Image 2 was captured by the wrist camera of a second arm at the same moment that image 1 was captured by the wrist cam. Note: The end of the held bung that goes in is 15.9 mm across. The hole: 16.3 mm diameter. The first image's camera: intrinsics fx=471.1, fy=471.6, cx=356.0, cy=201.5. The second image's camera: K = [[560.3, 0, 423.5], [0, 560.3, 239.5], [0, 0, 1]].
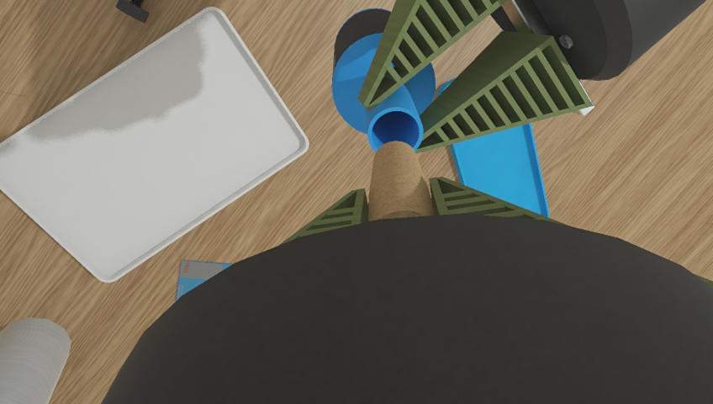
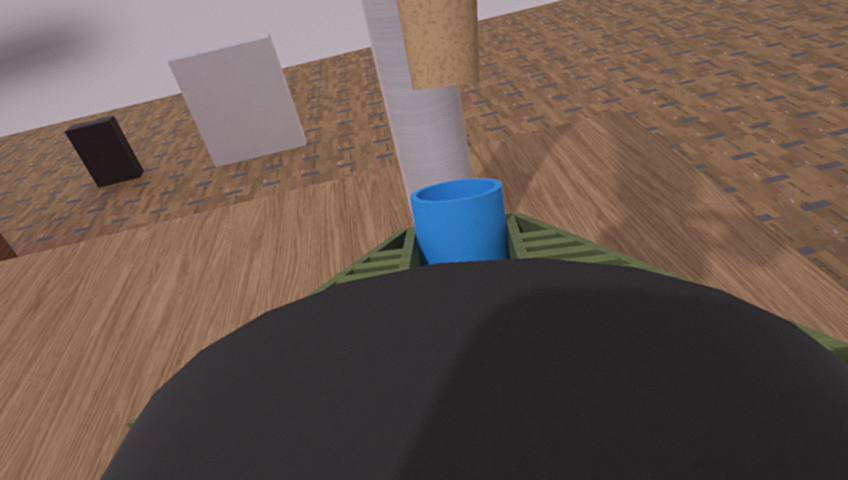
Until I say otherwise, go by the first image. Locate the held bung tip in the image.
(395, 161)
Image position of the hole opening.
(395, 133)
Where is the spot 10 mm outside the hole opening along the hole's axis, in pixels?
(398, 145)
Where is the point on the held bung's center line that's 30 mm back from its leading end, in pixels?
(400, 214)
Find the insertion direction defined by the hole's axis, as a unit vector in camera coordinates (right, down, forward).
[-0.03, -0.51, 0.86]
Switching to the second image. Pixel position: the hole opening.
(455, 189)
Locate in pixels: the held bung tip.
(446, 86)
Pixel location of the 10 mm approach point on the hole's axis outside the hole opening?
(448, 141)
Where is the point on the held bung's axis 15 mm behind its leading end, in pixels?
(437, 5)
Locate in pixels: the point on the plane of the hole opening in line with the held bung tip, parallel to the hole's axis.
(459, 187)
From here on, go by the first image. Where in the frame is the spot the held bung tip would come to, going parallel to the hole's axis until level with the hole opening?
(389, 135)
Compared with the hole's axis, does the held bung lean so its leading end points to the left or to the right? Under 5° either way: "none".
none
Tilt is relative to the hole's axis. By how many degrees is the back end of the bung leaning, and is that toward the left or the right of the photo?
3°, toward the left.
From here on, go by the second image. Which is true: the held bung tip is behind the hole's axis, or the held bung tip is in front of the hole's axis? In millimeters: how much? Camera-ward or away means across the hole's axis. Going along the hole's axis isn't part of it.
behind, 1.8 mm
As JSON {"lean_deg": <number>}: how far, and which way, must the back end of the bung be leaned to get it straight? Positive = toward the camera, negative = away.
{"lean_deg": 2}
